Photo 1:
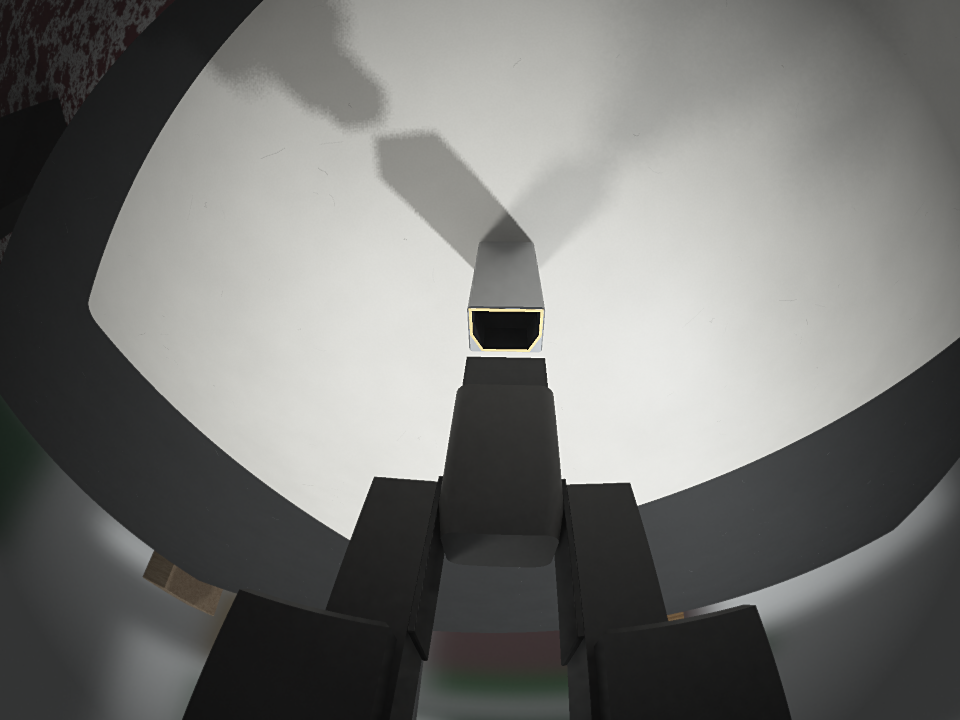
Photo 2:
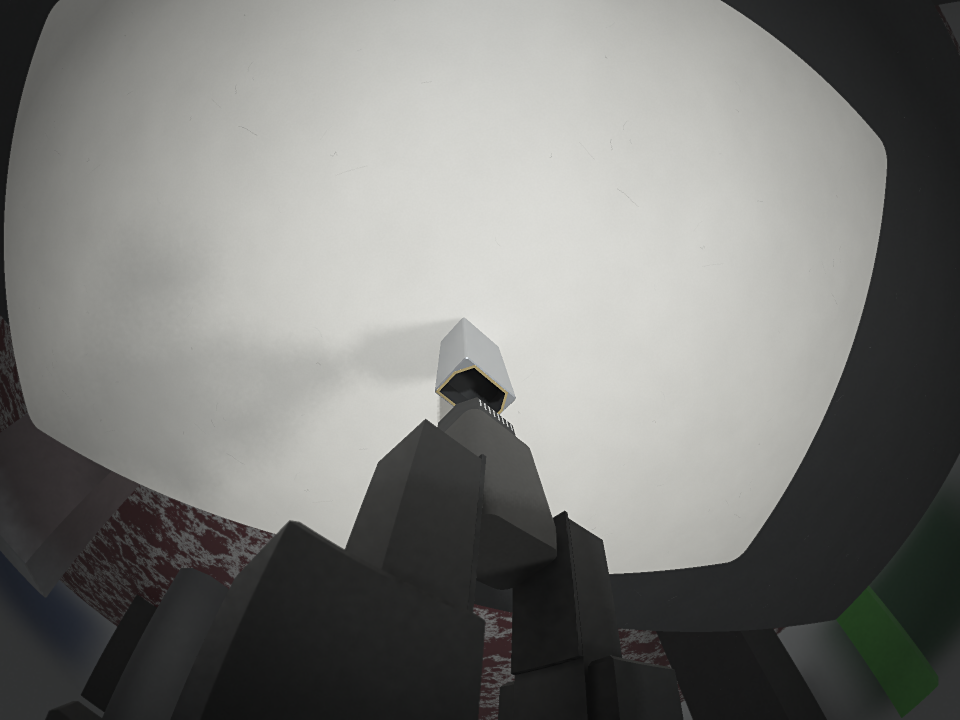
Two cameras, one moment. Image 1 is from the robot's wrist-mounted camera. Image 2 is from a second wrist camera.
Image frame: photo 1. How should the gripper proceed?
It's lined up and straight, so guide it straight in.
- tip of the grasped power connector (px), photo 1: x=505, y=376
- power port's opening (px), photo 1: x=505, y=330
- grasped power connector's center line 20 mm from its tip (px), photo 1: x=503, y=442
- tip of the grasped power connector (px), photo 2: x=479, y=426
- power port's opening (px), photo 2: x=475, y=395
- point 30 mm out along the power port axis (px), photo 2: x=482, y=450
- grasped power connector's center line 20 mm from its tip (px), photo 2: x=485, y=473
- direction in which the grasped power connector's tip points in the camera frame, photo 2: [-0.07, -0.35, 0.94]
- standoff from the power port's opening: 19.1 mm
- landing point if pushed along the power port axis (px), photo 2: x=475, y=395
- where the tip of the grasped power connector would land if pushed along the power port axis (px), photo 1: x=506, y=330
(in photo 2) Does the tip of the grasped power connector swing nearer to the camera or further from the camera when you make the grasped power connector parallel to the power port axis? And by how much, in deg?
0°
